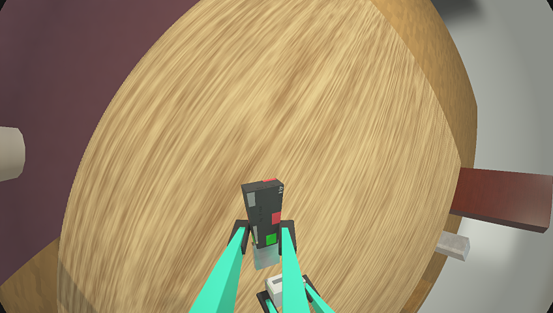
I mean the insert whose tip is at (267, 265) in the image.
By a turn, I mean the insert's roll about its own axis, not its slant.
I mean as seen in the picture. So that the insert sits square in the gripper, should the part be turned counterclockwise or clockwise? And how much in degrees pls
27° clockwise
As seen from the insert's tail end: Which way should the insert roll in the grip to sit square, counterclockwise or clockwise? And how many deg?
27° clockwise
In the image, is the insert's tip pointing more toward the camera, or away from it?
Away
